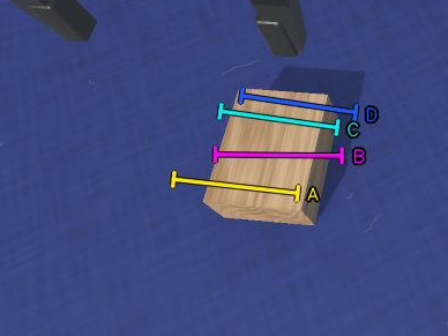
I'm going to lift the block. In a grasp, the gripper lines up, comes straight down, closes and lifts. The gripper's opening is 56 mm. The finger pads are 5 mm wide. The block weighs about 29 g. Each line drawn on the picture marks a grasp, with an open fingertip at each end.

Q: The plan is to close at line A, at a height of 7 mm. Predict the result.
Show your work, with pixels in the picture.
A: Open fingertips: [173, 179] and [297, 193]
Way in: a finger hits the block at [286, 188].
Answer: A finger hits the block on the way in.
